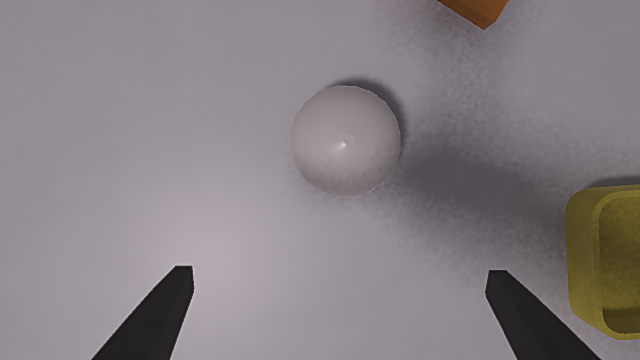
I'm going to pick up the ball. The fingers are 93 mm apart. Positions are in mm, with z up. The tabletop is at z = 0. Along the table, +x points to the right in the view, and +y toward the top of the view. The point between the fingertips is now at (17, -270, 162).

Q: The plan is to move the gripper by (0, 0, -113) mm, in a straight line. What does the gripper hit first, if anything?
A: Nothing

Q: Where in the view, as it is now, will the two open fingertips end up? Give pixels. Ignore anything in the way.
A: (243, 225) and (413, 228)

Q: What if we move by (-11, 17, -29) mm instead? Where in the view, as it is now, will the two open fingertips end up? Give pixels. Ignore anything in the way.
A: (182, 213) and (431, 217)
